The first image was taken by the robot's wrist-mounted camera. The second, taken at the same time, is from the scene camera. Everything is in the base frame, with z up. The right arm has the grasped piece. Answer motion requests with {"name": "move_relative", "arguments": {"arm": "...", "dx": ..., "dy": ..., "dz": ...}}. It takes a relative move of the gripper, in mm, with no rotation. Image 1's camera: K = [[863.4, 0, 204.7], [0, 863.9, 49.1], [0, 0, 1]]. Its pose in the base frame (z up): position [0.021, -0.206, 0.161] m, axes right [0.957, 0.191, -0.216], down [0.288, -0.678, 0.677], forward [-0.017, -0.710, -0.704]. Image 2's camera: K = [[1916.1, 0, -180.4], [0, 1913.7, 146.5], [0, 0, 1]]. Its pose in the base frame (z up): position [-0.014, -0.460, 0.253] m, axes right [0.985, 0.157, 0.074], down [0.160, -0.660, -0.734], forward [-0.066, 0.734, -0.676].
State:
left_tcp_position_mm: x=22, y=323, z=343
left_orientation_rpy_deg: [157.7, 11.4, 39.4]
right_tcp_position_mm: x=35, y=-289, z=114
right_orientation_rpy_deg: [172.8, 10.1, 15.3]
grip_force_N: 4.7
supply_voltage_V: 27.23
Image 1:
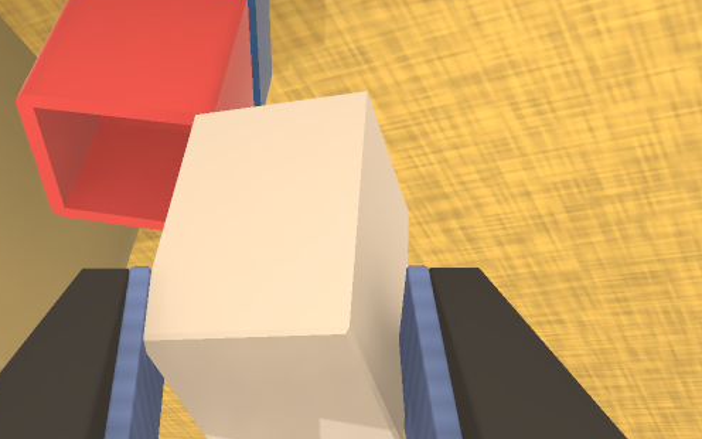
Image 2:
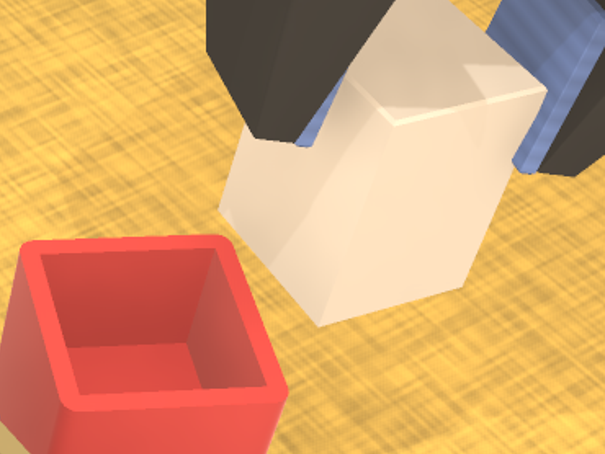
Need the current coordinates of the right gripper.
x=35, y=-289, z=114

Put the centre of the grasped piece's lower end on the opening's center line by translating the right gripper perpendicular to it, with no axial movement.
{"name": "move_relative", "arguments": {"arm": "right", "dx": -22, "dy": -15, "dz": 0}}
